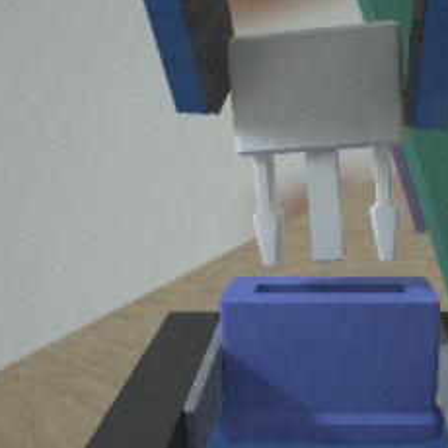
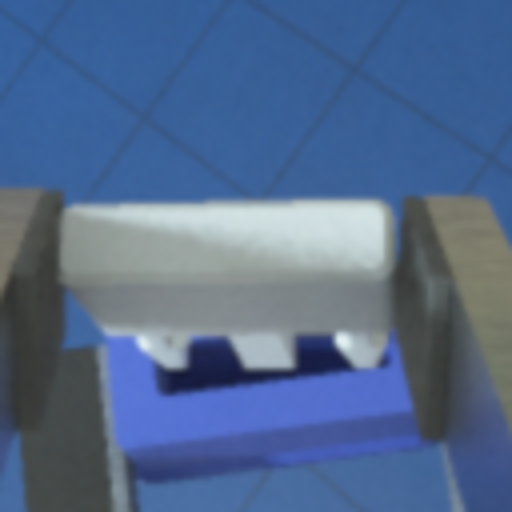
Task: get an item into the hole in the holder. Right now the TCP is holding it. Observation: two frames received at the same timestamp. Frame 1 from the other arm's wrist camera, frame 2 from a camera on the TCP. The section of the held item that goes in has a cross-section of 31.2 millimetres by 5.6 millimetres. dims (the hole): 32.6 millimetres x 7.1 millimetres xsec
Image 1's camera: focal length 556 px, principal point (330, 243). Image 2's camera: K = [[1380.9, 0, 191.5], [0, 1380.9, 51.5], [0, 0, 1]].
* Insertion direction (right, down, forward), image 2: [0.09, 0.40, 0.91]
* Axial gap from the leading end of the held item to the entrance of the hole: 7 mm
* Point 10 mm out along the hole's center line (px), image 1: (330, 243)
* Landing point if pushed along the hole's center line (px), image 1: (329, 288)

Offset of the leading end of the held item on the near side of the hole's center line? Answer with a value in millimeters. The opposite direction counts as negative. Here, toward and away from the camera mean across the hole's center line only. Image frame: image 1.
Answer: 0
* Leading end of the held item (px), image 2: (270, 346)
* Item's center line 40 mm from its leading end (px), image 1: (315, 66)
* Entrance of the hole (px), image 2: (272, 355)
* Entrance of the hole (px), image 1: (330, 288)

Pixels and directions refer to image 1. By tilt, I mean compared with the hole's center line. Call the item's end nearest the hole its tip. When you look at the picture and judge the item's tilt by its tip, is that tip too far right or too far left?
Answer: The tip is too far right.

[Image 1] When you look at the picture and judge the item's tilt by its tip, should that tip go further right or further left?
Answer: The tip should go further left.
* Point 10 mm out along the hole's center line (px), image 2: (269, 340)
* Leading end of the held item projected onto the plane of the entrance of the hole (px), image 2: (272, 356)
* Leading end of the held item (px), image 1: (329, 259)
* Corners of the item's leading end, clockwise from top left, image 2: (166, 326), (377, 324), (378, 367), (165, 368)

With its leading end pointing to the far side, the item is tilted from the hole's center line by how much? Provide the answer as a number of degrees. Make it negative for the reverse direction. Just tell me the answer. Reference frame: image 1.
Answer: -2

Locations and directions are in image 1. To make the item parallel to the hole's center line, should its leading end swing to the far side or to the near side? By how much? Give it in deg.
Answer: Far side, 2 degrees
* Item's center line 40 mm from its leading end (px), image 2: (228, 258)

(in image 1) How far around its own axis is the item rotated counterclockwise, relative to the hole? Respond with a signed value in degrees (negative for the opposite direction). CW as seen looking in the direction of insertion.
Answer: -8

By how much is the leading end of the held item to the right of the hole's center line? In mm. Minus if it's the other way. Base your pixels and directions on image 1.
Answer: 0
